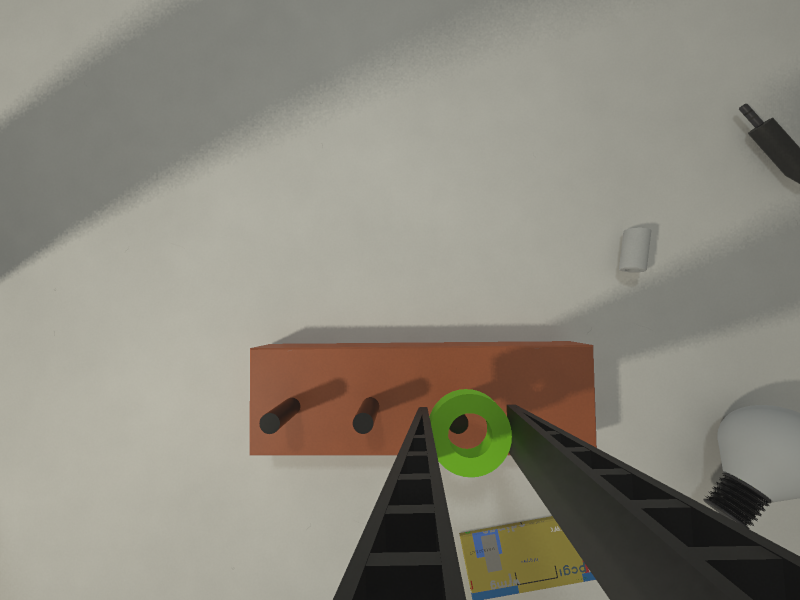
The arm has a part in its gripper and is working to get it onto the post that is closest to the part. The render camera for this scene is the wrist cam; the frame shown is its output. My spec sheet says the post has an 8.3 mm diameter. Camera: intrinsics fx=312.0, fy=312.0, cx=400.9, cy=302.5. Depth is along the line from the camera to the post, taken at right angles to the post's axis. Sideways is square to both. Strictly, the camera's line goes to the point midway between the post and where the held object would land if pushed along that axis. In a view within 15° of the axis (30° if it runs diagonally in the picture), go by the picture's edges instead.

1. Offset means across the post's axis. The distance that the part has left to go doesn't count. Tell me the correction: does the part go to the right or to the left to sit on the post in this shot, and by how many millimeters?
To the left, 2.1 millimeters

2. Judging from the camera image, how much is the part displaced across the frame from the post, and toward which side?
2.1 mm toward the right

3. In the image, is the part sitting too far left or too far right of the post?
Right
